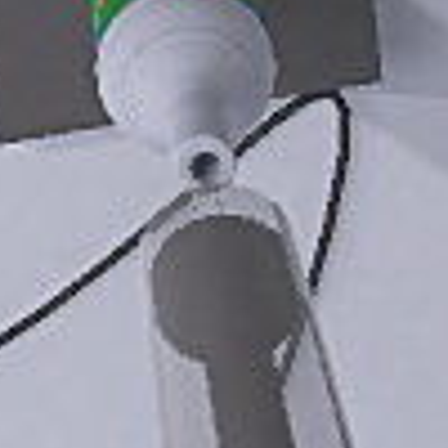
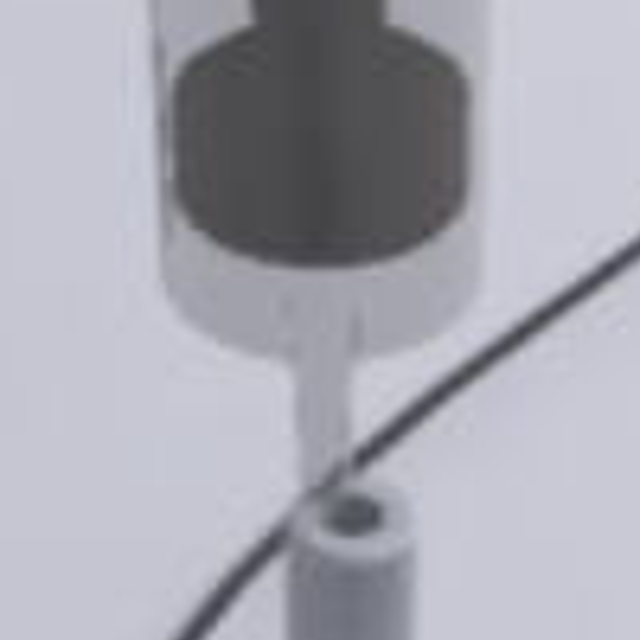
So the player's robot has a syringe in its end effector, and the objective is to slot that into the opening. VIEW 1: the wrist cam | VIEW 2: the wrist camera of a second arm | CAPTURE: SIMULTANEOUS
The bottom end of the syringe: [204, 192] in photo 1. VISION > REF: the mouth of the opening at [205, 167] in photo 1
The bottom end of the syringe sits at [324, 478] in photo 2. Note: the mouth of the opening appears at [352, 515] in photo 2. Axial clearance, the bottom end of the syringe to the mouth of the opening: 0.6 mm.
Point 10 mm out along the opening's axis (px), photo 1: [212, 202]
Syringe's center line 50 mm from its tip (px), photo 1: [248, 409]
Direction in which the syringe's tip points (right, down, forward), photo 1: [0.03, -0.57, 0.82]
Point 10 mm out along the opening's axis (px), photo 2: [352, 389]
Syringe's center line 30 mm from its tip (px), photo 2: [320, 76]
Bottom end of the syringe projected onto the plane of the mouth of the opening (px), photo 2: [324, 485]
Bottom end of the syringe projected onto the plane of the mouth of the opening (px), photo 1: [204, 190]

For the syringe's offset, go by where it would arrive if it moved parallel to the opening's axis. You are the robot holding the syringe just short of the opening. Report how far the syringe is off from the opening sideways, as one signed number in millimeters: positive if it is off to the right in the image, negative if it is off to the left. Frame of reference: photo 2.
-1.8 mm

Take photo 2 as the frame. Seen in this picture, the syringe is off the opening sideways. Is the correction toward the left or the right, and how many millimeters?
Toward the right, 1.8 mm

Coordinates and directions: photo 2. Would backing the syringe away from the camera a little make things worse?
Yes

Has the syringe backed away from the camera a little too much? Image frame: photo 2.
Yes
